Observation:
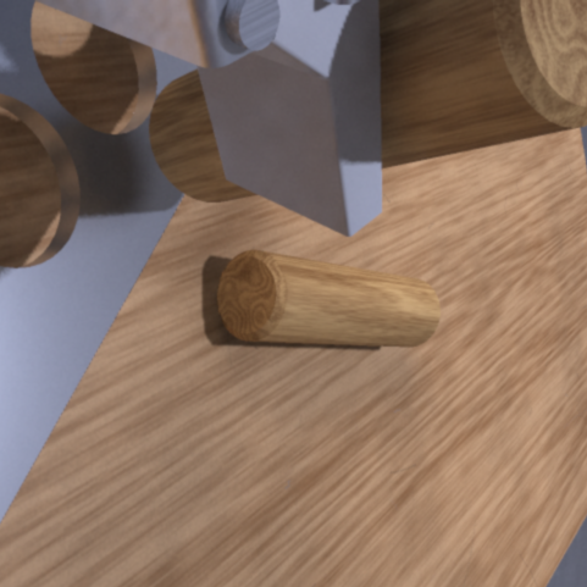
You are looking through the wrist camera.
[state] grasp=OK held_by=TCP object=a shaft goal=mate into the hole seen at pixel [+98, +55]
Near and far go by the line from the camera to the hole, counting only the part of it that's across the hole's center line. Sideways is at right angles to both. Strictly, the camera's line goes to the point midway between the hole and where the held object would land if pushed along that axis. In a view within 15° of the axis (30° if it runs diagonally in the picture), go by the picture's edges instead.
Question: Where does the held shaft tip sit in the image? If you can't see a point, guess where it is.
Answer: (203, 140)
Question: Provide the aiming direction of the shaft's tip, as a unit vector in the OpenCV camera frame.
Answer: [-0.63, -0.03, 0.77]
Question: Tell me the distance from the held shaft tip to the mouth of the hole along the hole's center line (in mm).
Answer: 9.6
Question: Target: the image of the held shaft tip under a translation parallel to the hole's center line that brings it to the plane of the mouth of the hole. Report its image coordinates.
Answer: (161, 151)
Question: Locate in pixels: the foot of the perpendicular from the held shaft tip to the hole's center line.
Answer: (142, 39)
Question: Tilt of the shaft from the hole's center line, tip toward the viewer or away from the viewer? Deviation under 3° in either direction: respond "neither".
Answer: away
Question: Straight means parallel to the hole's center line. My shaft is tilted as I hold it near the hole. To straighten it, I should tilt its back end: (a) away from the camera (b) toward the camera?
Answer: a
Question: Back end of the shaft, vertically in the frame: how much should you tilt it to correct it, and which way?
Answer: 3.5°, down
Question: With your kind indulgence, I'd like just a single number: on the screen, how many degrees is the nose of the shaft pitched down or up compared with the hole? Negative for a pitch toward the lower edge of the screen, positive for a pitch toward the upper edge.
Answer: -3.5°
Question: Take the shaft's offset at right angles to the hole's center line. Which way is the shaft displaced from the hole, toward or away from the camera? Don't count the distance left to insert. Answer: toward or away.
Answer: away
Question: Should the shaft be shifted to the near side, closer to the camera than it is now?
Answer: Yes
